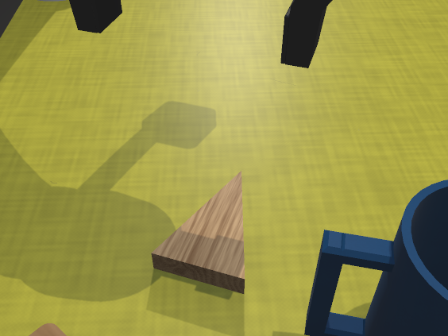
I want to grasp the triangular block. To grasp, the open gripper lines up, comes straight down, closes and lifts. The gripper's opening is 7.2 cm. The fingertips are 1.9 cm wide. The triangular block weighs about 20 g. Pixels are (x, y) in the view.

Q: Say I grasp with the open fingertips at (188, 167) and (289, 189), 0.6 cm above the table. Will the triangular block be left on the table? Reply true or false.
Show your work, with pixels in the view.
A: Way in: clear.
The fingers overlap it by 0.8 cm from their tips.
Width at the pads: 0.4 cm
Once gripped, the pads press on it about 20° from head-on.
Weight: about 20 g
Center of mass: (213, 237), 5.1 cm horizontally from the middle of where it's gripped
The pads can hold that.
Answer: false
